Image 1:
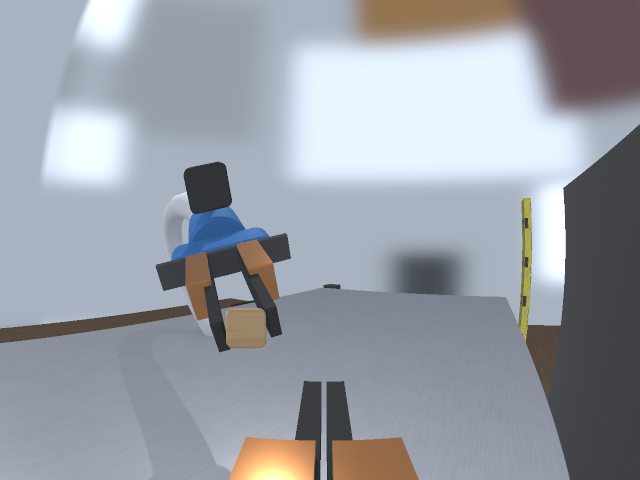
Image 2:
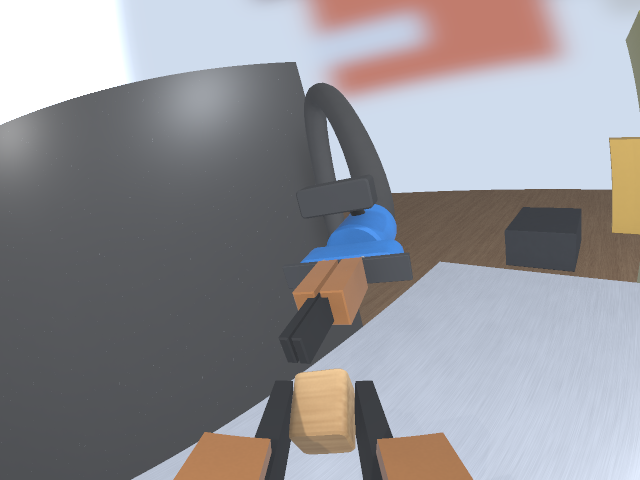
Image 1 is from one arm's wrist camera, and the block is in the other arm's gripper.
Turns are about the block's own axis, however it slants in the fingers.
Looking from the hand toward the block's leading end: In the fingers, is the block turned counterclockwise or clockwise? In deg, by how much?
Counterclockwise, 15.2°

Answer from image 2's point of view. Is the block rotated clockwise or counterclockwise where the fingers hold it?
Counterclockwise

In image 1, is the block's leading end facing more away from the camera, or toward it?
Toward

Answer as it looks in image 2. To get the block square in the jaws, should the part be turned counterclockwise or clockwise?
Clockwise

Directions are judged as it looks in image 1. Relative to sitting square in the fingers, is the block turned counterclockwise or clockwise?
Clockwise
